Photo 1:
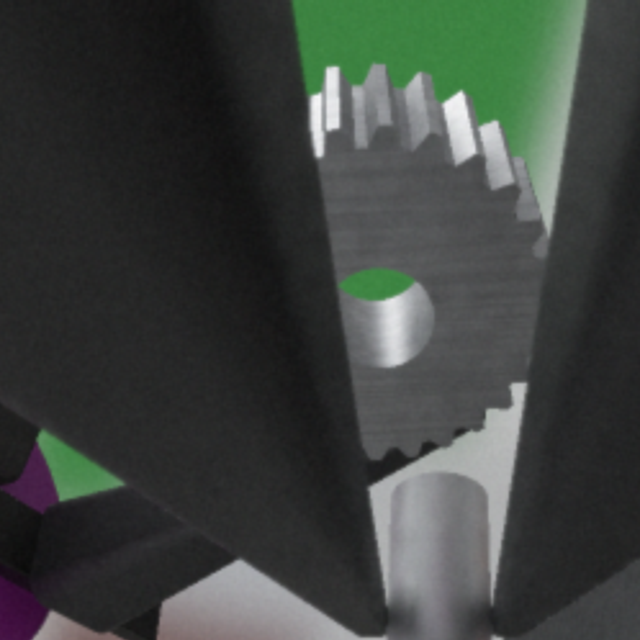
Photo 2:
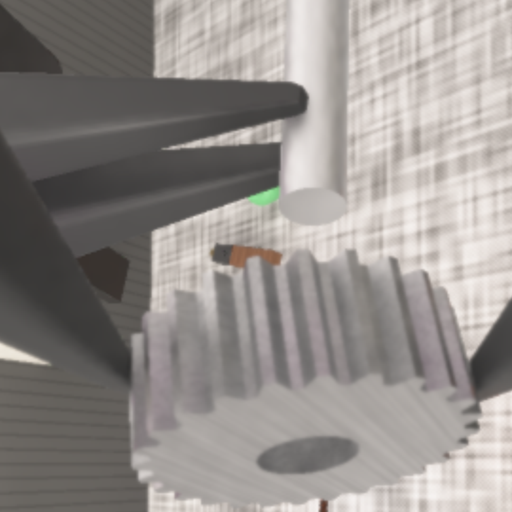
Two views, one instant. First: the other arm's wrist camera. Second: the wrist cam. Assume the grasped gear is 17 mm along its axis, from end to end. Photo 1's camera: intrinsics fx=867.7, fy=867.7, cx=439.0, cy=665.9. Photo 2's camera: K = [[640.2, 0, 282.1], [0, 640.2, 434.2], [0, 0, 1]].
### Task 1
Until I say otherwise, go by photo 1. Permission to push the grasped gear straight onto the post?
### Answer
Not yet. Swing the grasped gear's rear end 4° right and 13° to the near side, pivoting on its leading end. Move the grasped gear 8.3 mm right and 1.5 mm to the near side. Then guide it straight on.
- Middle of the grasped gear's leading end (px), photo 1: (379, 320)
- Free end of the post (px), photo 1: (439, 500)
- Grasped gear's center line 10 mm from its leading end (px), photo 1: (376, 281)
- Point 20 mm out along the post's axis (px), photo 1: (439, 374)
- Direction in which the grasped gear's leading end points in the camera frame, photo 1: [0.08, 0.81, -0.58]
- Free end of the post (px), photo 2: (312, 207)
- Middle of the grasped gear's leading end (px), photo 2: (292, 353)
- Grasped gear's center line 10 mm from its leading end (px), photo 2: (301, 411)
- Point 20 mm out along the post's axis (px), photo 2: (310, 311)
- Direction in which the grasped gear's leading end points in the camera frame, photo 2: [-0.12, -0.92, 0.38]
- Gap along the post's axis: 30.6 mm
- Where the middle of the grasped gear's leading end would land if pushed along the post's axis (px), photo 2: (298, 180)
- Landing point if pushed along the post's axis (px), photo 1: (373, 505)
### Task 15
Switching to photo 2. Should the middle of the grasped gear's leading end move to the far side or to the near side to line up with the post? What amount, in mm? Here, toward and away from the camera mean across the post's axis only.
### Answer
8.0 mm to the far side
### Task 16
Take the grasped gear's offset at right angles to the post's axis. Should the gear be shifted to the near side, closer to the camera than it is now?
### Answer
No
